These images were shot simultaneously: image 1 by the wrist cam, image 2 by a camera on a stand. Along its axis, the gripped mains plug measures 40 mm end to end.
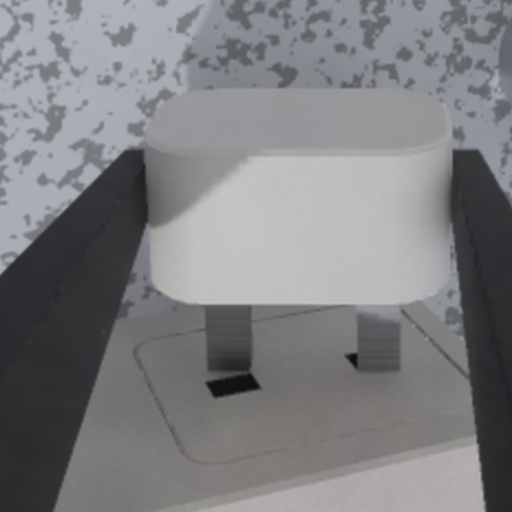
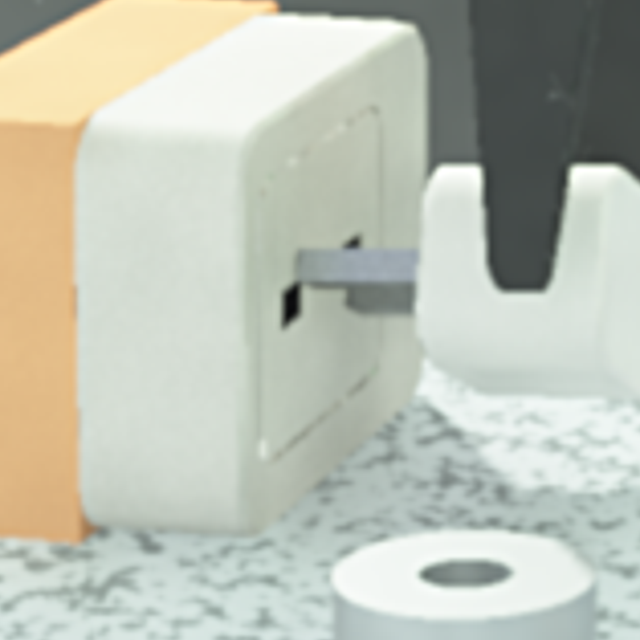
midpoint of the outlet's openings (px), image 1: (304, 371)
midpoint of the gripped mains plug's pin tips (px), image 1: (304, 366)
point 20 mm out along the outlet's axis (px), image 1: (307, 245)
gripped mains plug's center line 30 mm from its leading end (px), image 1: (301, 180)
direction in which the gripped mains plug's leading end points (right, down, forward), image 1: [0.00, 0.96, 0.27]
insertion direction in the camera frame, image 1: [-0.03, 0.98, 0.21]
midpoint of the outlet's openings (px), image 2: (322, 280)
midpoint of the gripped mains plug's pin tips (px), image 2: (327, 282)
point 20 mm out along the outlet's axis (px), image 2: (478, 291)
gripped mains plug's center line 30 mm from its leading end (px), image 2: (565, 285)
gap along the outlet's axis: 0.7 mm
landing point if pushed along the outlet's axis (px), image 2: (321, 281)
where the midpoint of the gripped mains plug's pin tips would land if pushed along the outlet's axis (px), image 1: (304, 370)
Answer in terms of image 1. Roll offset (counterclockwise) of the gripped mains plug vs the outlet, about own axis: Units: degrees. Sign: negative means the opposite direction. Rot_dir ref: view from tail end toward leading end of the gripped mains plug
-24
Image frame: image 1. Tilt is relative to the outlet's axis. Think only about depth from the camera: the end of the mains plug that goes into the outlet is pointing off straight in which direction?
Away from the camera
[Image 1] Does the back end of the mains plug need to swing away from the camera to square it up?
Yes
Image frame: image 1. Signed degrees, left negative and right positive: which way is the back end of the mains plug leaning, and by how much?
-2°
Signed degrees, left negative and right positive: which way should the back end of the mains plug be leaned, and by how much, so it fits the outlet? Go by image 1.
+2°
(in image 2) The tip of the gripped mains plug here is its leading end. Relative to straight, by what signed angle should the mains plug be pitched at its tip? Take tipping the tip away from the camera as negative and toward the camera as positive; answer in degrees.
-2°
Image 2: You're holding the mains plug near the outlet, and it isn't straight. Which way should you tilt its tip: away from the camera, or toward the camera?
away
